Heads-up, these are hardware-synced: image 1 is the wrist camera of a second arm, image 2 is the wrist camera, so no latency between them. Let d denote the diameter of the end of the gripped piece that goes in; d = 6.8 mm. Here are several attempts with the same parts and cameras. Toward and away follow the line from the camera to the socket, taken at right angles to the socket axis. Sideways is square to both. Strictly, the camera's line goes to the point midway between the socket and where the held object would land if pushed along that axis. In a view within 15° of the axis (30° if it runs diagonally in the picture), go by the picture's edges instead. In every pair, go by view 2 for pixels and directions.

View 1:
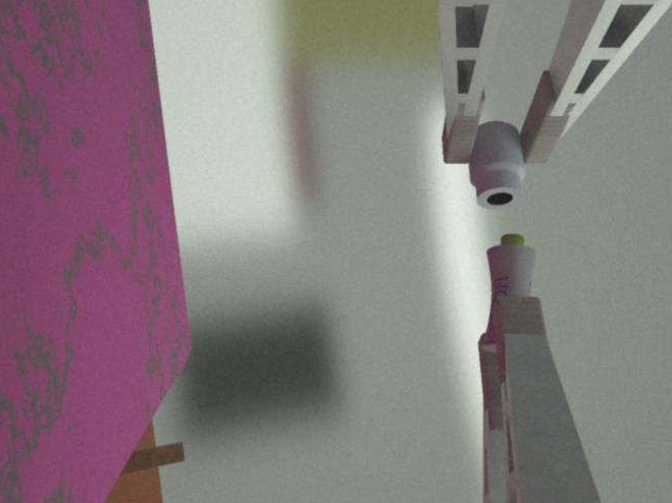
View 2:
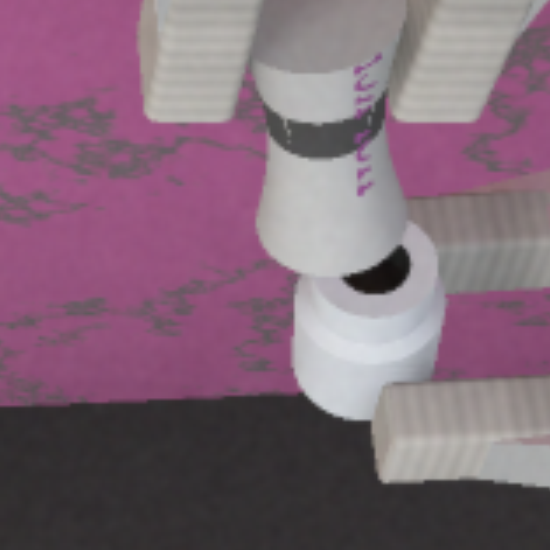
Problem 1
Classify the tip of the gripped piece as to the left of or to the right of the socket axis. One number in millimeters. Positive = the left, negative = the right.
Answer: 4.2
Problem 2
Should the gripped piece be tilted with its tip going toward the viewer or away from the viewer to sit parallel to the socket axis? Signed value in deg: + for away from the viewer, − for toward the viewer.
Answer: 7
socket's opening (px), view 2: [373, 263]

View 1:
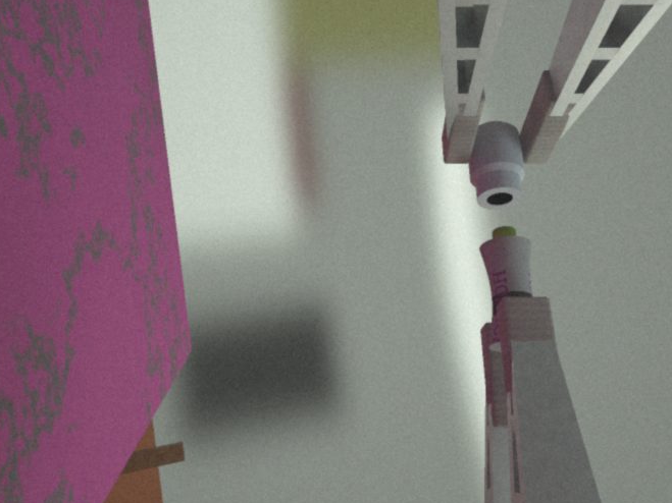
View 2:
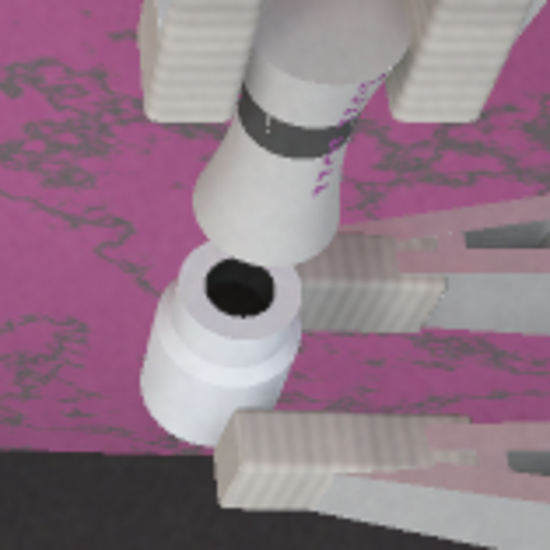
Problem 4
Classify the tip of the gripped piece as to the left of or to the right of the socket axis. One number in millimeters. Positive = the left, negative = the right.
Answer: 0.0
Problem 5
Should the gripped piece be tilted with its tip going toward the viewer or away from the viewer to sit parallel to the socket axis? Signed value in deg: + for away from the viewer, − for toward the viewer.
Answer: 0
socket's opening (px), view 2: [240, 287]

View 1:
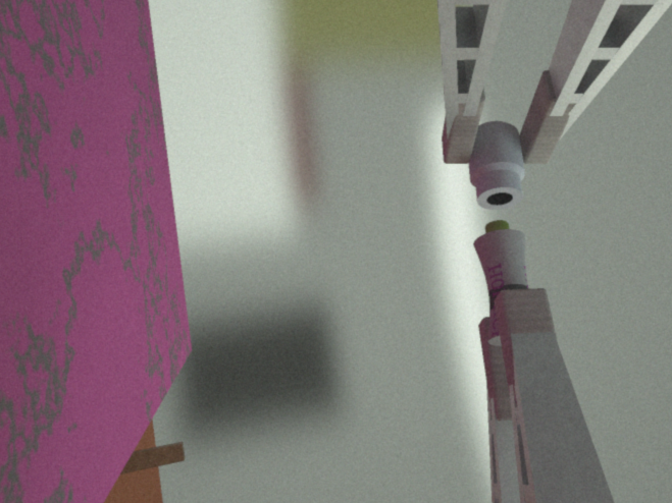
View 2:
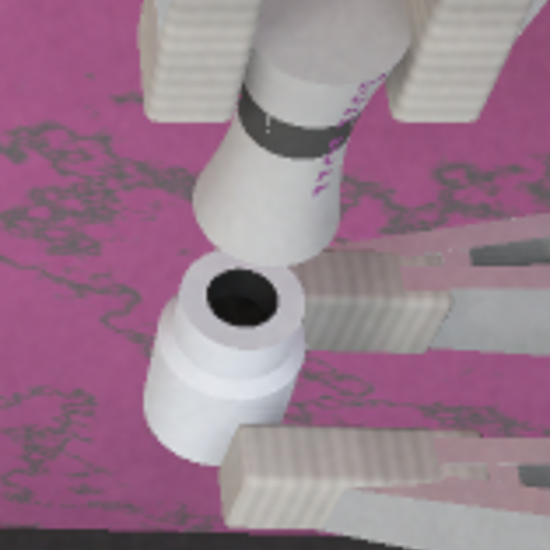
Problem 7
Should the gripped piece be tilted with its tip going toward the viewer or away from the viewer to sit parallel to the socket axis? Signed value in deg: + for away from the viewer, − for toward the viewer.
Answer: -3
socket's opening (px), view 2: [242, 297]

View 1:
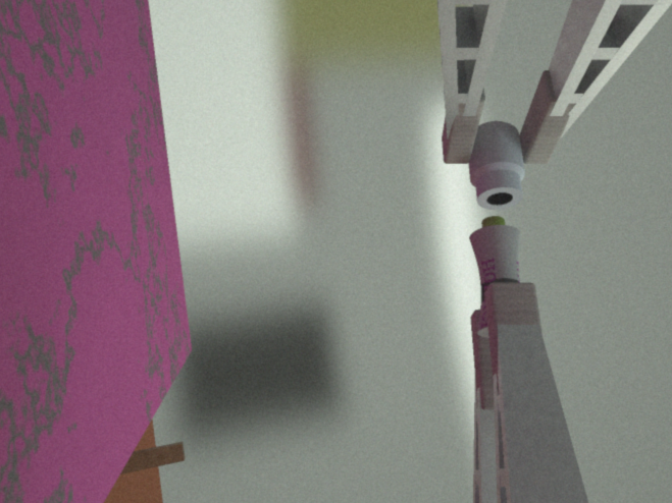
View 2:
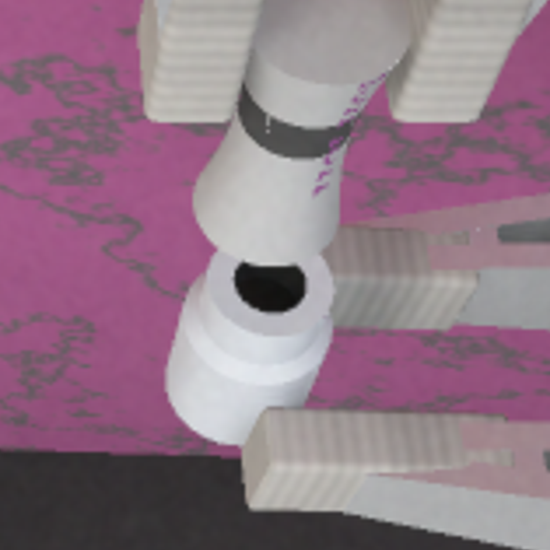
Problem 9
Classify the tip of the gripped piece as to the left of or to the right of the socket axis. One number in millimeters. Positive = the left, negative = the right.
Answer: 2.9
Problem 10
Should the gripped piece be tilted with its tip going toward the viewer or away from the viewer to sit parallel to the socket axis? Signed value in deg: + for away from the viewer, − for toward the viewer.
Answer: 0
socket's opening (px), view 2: [270, 282]

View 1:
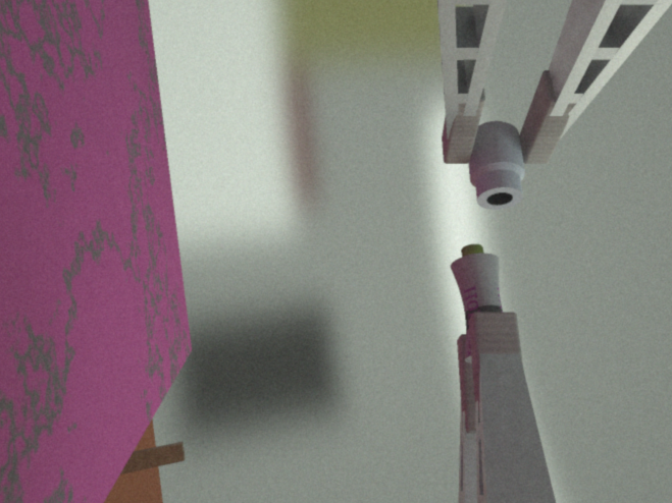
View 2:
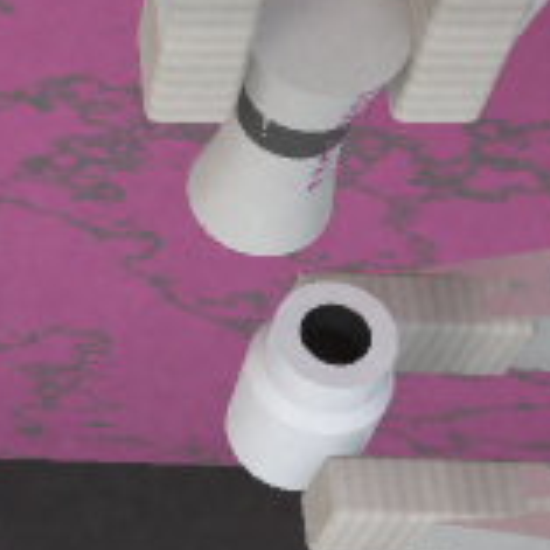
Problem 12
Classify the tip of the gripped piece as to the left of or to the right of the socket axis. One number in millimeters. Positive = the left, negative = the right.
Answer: 12.6
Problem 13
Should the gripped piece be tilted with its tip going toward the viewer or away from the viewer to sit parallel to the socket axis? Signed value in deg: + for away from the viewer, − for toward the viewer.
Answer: -4
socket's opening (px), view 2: [335, 334]

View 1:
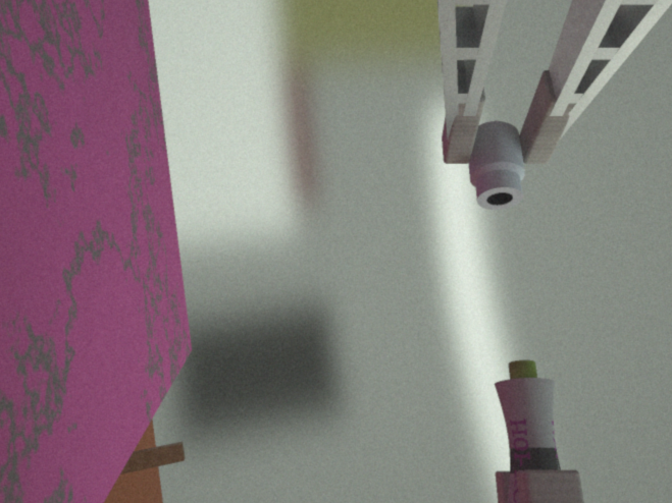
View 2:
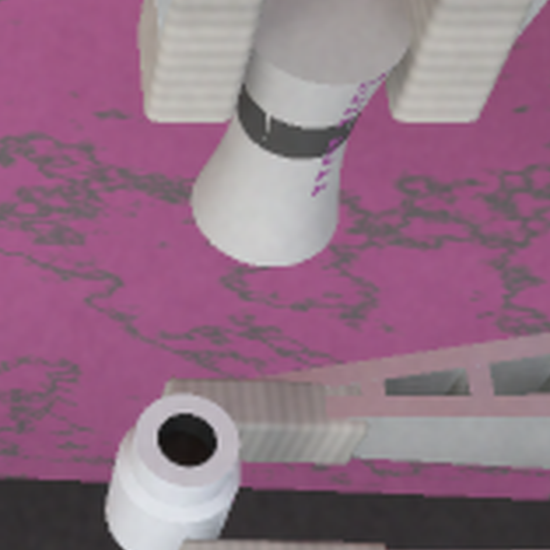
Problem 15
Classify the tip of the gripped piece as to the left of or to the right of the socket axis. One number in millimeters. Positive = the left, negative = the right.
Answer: -0.4
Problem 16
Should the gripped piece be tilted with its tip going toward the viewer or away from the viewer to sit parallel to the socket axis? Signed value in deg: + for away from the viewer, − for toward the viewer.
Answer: 0
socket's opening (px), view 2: [187, 440]
